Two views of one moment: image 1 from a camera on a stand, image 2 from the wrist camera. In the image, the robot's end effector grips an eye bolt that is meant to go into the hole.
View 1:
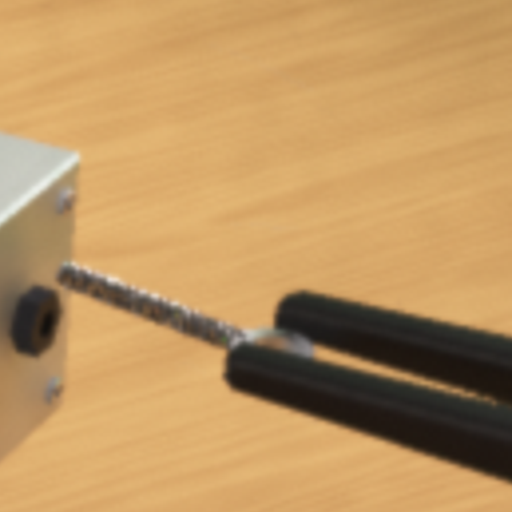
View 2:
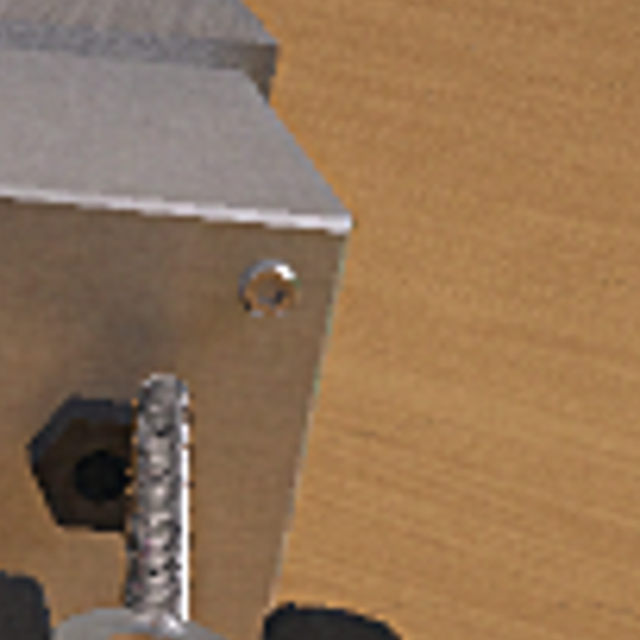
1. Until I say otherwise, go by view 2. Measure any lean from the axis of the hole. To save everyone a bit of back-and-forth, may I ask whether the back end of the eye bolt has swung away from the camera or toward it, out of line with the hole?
Toward
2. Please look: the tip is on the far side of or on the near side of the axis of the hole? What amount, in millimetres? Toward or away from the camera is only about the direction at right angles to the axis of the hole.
5 mm to the near side
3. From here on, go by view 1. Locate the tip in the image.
(62, 273)
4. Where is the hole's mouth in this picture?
(47, 324)
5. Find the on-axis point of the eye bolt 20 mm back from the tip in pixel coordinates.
(172, 316)
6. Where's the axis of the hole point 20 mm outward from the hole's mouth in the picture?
(168, 358)
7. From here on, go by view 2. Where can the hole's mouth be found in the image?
(100, 476)
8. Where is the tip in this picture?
(163, 398)
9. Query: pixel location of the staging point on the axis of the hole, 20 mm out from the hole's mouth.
(138, 626)
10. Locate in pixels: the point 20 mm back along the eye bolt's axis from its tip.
(158, 531)
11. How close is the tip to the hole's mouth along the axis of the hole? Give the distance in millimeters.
0 mm
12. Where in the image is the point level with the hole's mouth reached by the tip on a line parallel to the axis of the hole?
(162, 396)
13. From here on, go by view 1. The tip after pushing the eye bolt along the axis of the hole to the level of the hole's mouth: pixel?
(60, 272)
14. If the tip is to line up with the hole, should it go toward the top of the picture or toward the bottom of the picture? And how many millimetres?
8 mm down
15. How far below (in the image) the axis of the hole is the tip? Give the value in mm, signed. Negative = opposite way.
-8
